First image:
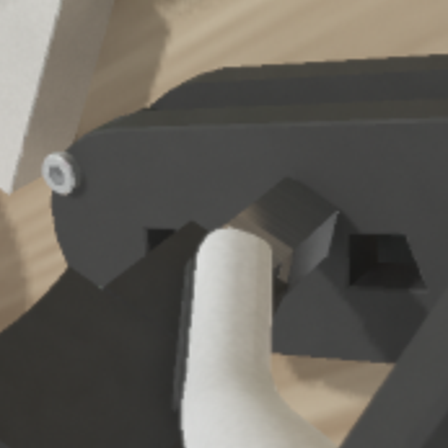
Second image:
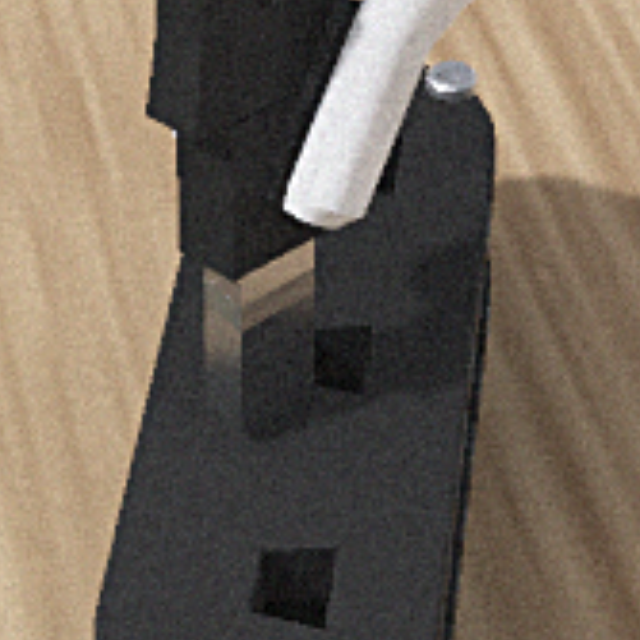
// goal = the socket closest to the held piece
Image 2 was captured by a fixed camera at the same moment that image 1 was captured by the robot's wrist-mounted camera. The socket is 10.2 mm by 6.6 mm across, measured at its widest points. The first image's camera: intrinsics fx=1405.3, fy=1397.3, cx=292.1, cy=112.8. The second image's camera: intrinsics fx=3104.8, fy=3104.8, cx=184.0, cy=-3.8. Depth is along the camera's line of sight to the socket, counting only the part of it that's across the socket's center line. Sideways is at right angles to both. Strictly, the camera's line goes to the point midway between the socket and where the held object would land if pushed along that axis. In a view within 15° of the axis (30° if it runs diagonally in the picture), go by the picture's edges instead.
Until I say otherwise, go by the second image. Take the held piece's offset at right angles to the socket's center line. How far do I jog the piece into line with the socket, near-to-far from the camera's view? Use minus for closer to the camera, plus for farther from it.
+7 mm

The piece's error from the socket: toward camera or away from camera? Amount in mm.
Toward camera, 7 mm.

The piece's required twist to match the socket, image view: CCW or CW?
CCW

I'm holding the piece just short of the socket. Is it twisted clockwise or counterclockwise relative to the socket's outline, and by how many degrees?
Clockwise, 38 degrees.

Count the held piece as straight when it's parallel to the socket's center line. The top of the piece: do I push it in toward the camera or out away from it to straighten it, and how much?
In toward the camera, 7 degrees

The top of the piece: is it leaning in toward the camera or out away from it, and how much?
Out away from the camera, 7 degrees

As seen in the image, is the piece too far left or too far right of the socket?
Too far left
